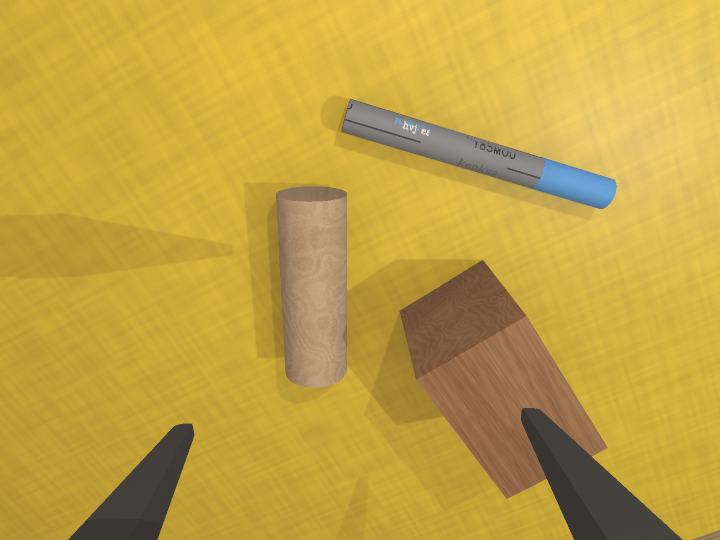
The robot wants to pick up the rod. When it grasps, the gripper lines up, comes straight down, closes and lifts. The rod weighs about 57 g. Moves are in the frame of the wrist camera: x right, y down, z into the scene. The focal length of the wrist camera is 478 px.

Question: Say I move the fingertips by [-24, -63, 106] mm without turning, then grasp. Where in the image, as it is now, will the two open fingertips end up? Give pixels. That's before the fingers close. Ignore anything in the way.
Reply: [218, 233] and [403, 226]

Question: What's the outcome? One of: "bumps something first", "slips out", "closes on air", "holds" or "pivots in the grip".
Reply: holds

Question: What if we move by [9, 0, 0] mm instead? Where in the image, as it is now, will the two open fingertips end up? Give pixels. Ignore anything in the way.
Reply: [224, 428] and [551, 413]

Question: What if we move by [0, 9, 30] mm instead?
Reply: [223, 425] and [492, 412]
